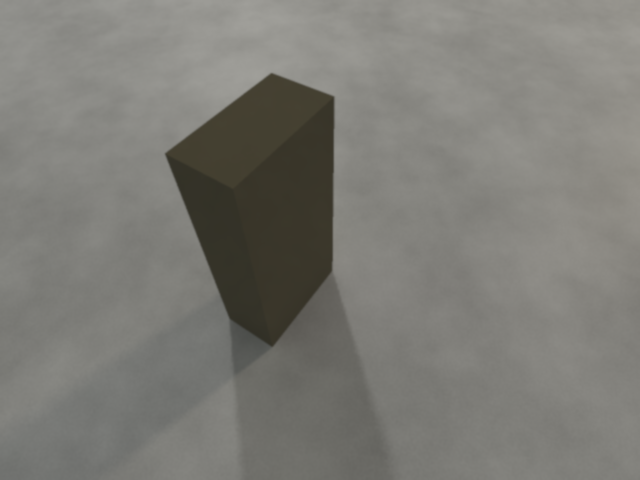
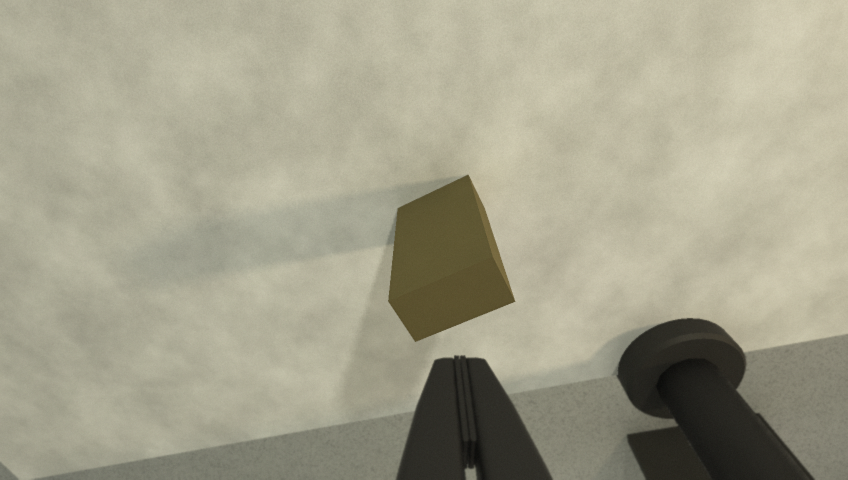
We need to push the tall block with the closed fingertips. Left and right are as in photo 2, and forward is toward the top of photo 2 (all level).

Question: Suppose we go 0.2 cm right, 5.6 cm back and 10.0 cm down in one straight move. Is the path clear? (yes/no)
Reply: no
